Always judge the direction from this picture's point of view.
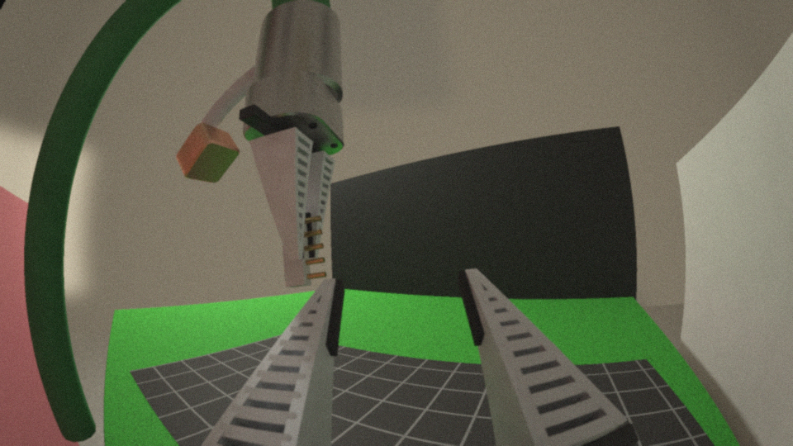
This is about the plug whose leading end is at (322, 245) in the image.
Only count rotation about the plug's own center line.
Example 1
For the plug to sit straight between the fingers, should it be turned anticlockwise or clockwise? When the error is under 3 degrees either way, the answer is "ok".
Anticlockwise
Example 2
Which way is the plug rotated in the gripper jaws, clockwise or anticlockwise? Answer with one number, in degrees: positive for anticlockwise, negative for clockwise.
-10
